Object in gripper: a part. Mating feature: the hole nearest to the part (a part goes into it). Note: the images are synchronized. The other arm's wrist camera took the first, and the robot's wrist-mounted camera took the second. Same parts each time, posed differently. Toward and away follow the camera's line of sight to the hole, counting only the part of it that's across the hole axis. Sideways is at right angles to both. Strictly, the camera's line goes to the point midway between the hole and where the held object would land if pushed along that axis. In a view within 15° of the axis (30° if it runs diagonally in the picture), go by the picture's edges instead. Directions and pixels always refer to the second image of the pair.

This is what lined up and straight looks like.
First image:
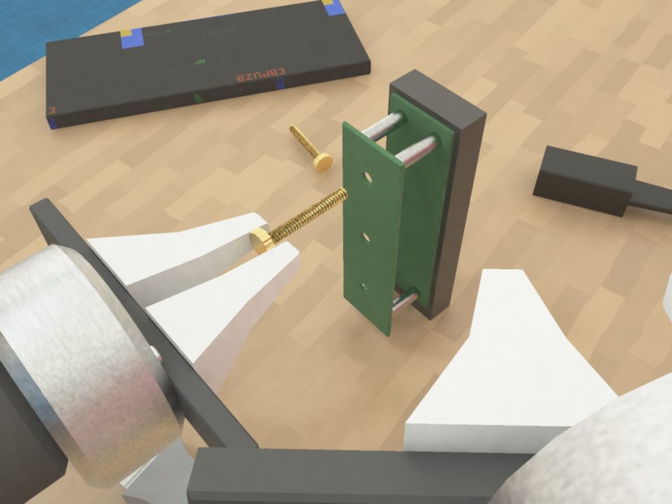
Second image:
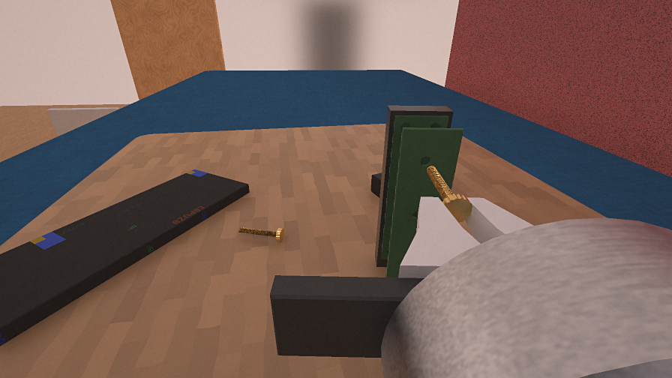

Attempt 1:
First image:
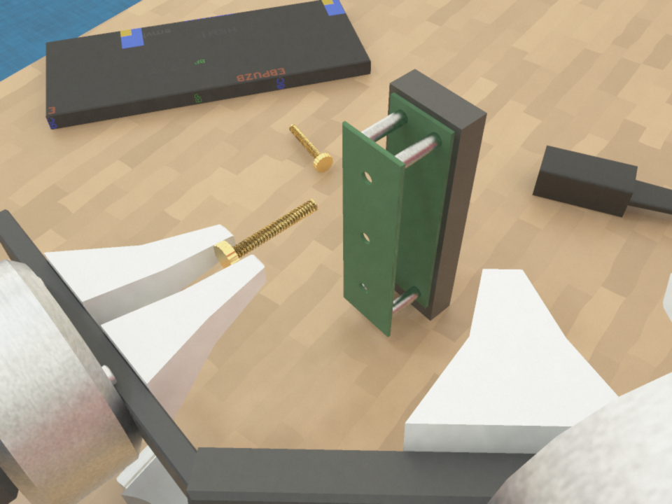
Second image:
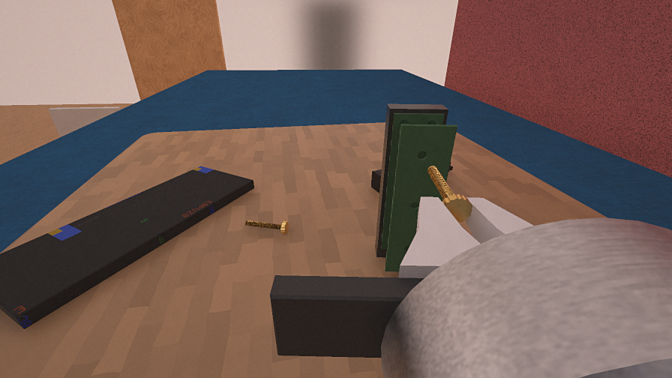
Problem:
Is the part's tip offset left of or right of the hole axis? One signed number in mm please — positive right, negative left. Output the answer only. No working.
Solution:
-0.9
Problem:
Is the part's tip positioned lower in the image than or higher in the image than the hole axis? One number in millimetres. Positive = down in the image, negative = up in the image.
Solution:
-1.8
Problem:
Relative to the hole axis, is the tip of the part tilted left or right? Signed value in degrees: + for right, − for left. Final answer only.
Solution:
+1
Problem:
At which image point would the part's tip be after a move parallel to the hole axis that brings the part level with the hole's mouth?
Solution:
(420, 152)
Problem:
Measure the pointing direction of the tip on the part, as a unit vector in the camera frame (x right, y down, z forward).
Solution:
[0.03, -0.47, 0.88]

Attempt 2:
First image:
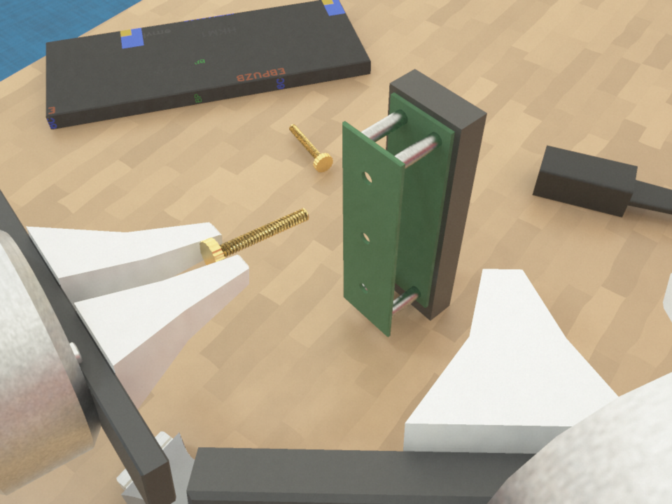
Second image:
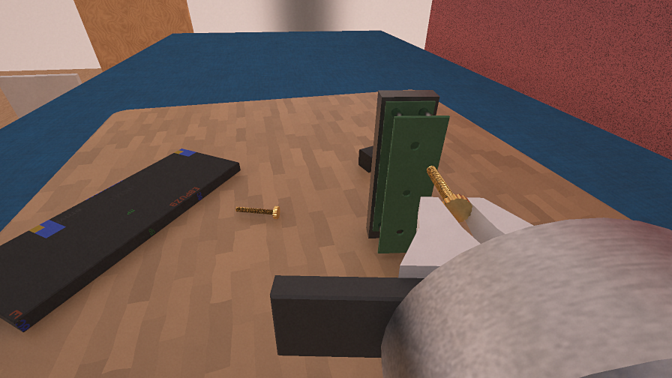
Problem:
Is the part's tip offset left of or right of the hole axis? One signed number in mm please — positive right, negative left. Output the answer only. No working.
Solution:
+0.6
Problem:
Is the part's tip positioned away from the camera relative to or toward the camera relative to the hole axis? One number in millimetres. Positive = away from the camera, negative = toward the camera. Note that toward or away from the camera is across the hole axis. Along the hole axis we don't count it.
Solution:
-1.0
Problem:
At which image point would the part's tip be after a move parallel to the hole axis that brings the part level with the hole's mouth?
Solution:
(415, 144)
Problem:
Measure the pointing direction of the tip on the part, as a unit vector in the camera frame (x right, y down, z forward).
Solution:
[0.02, -0.47, 0.88]

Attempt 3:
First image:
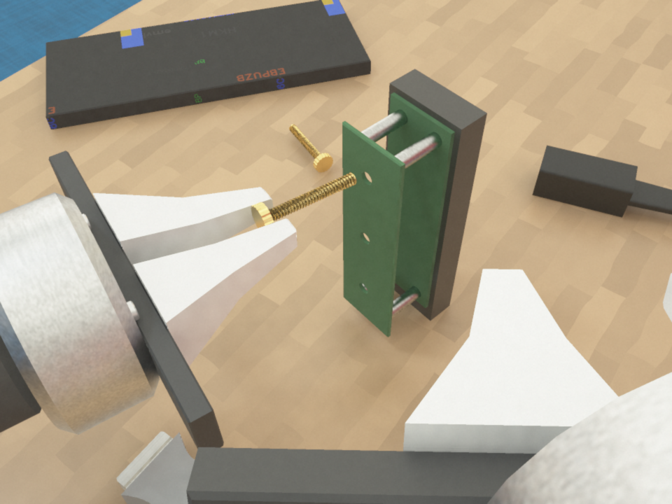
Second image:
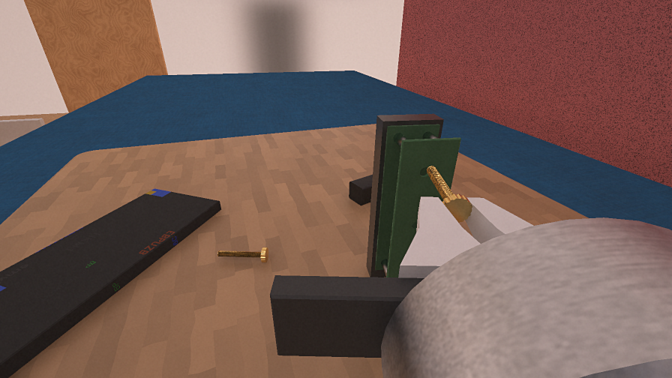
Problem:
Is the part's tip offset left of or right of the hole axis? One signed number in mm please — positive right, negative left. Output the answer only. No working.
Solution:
+2.5
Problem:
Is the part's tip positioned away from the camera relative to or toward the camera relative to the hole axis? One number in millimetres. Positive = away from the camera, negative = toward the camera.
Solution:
-2.5
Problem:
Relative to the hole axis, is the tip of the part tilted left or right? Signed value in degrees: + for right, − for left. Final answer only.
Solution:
+6
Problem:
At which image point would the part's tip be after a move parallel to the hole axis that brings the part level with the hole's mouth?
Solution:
(425, 164)
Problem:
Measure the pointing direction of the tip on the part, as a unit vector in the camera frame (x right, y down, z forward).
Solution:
[0.02, -0.47, 0.88]

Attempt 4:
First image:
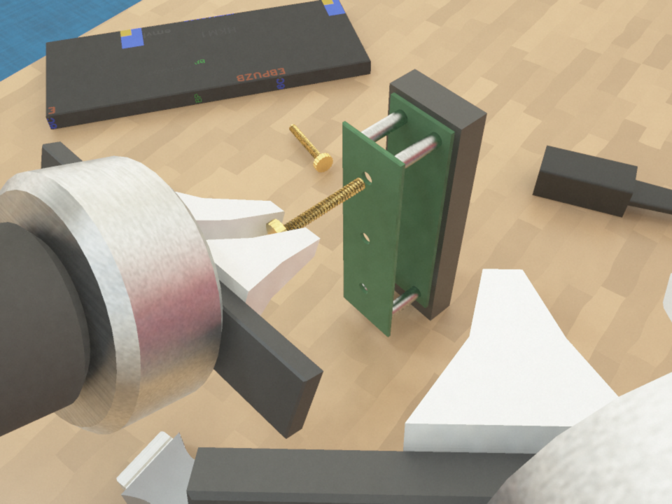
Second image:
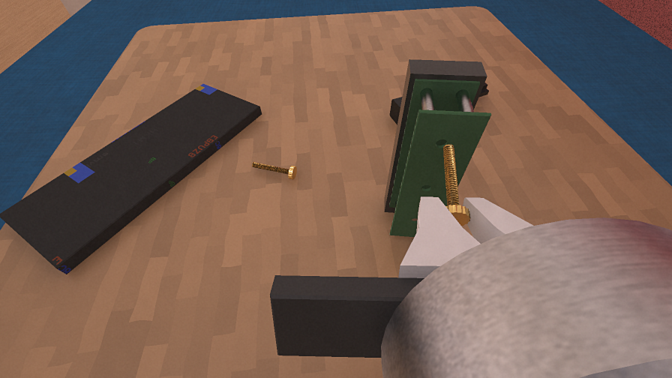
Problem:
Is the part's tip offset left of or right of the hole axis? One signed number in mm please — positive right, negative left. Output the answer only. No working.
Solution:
+2.3
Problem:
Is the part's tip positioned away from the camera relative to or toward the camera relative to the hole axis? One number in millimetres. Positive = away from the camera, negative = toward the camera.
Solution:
-1.0
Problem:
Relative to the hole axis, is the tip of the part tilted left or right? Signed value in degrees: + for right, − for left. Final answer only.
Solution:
+4
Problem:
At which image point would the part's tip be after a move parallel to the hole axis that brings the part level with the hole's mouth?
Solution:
(447, 140)
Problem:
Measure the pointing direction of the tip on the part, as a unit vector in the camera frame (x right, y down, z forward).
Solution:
[0.15, -0.81, 0.56]
